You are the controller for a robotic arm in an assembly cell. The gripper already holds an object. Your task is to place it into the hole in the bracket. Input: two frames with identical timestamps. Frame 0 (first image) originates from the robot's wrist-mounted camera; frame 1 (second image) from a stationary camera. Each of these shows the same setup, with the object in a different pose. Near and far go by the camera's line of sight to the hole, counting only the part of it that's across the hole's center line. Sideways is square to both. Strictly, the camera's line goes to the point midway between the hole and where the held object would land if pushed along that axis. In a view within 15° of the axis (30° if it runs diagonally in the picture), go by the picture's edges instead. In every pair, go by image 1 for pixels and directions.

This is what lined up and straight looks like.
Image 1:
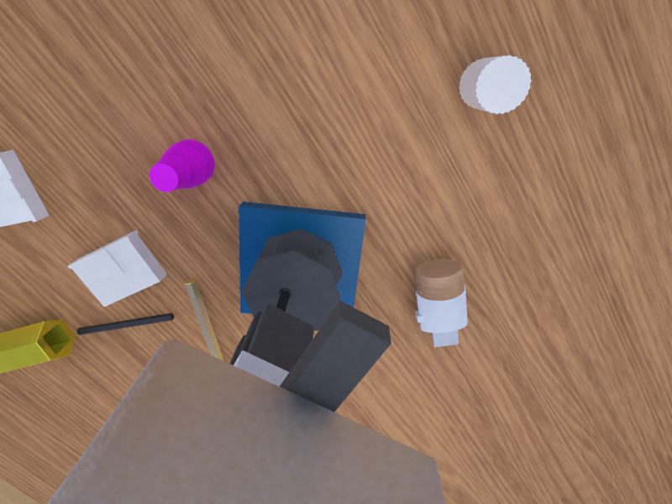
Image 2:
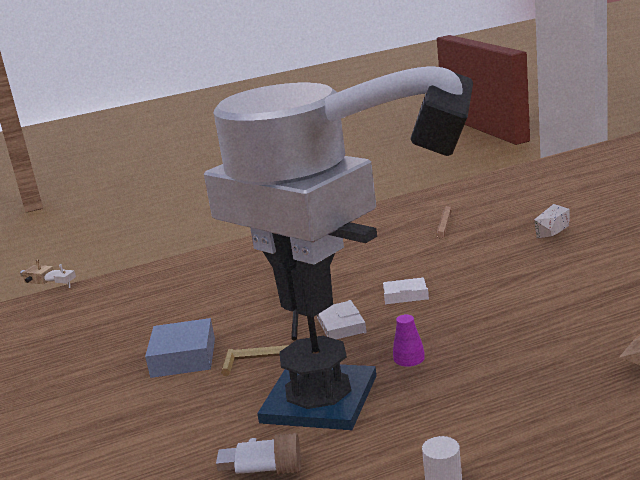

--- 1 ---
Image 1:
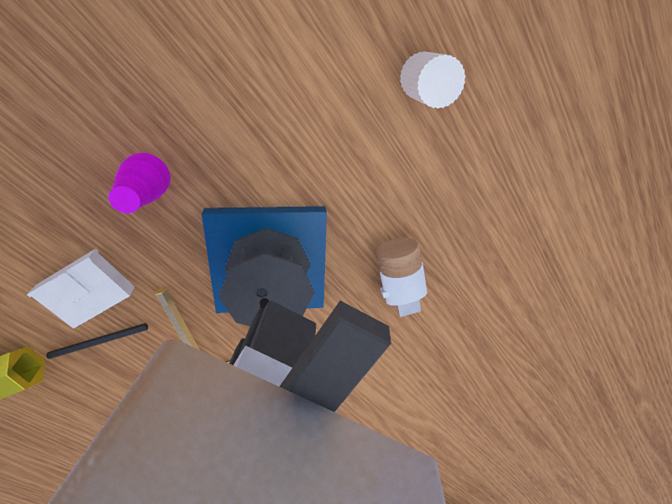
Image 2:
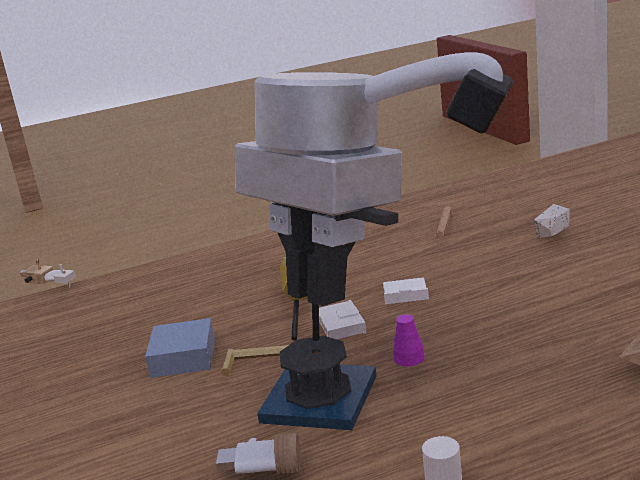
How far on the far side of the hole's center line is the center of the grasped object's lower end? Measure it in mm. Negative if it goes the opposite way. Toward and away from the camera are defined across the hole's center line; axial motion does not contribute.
-2.3
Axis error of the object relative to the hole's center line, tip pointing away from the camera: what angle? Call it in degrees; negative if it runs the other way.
8.5
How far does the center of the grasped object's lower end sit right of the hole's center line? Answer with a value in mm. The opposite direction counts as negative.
1.5
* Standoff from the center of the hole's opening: 9.7 mm

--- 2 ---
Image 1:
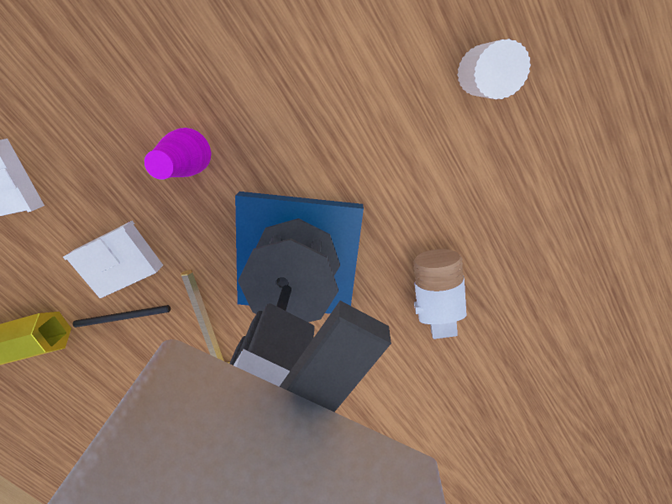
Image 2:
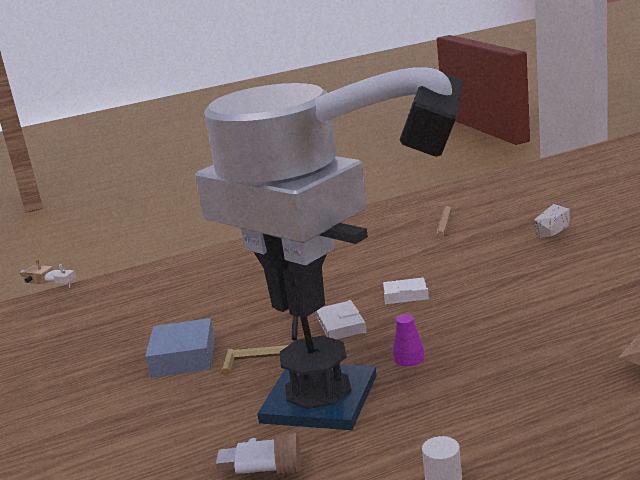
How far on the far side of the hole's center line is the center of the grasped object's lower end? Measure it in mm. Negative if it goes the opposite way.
1.5
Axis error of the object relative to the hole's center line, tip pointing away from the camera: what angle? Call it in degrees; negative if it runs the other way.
-3.7
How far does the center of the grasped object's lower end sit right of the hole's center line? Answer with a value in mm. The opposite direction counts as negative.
2.8
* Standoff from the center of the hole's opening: 0.6 mm

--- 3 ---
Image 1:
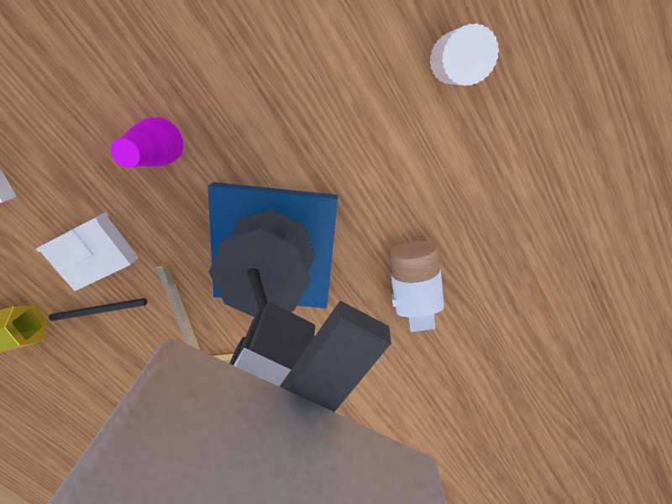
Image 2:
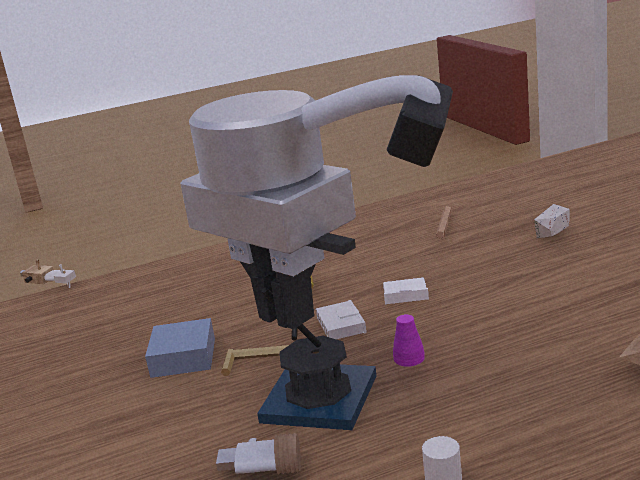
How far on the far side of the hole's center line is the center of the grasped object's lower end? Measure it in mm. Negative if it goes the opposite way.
-3.7
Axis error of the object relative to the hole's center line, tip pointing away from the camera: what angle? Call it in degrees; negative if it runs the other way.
-9.5
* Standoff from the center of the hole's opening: 5.6 mm
